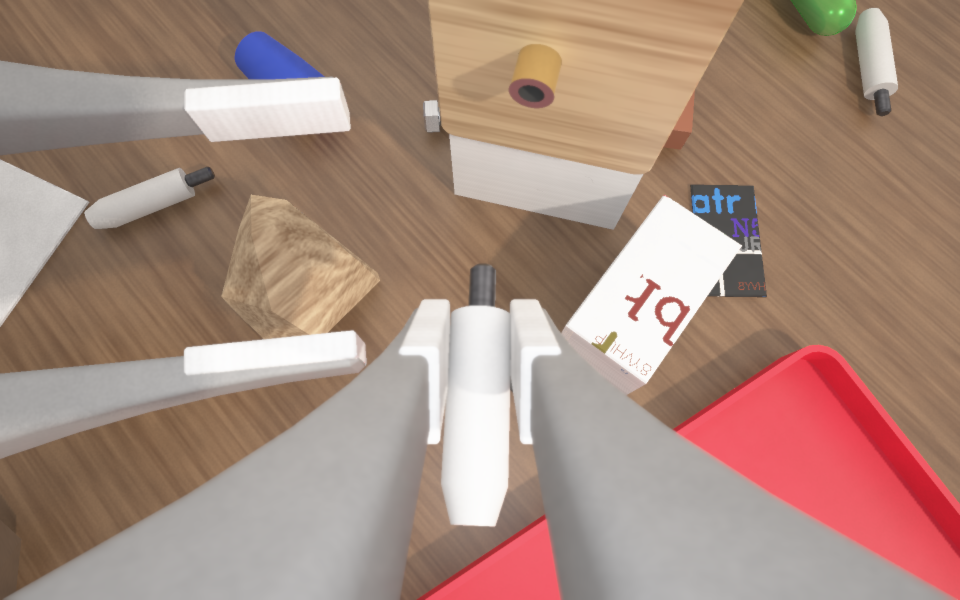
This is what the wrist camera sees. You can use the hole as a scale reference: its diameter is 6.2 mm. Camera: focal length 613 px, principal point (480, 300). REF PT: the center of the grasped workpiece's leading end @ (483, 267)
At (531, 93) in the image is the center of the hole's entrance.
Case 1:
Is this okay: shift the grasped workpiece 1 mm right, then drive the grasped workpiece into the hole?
Not yet. Tilt the grasped workpiece's tail end 11° left and 6° farther from the camera, pivoting on its tip. Then make that move, and push it straight in.
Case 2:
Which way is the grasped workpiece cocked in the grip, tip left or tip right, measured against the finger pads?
right
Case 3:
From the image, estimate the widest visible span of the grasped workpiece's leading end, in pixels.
18 px
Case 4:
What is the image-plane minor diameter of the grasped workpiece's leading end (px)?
7 px
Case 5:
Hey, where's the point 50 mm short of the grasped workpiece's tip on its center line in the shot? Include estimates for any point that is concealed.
(473, 519)
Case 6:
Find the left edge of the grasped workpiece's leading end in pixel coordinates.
(474, 266)
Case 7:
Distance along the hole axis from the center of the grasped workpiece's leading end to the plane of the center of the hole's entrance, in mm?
43 mm
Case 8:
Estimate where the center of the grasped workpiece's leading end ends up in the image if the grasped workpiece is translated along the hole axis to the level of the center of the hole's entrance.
(527, 94)
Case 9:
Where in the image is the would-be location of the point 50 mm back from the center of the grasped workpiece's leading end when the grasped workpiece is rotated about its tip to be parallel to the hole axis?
(420, 511)
